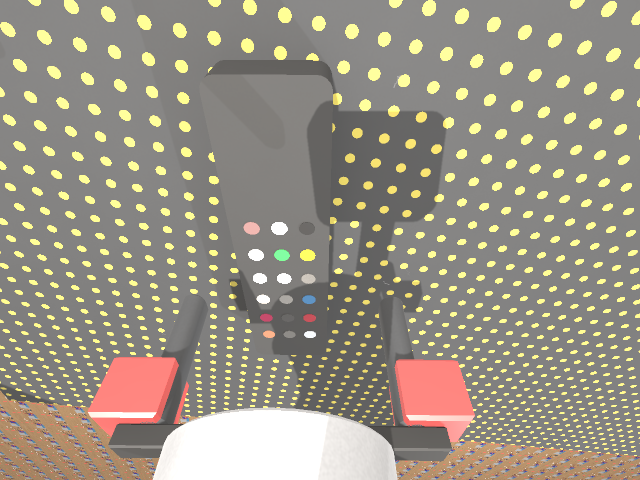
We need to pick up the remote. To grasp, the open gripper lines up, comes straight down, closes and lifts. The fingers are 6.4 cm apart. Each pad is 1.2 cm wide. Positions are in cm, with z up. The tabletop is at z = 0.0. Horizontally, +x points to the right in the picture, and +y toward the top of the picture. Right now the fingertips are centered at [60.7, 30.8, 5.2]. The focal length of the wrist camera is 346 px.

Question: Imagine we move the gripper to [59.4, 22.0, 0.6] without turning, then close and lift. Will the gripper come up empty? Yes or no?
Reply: No

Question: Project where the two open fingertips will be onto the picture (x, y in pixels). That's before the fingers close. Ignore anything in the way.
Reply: [234, 332] and [334, 333]

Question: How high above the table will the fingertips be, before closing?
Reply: 0.6 cm

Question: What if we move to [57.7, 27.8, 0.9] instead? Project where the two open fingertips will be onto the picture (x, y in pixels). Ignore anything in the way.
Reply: [183, 272] and [304, 273]
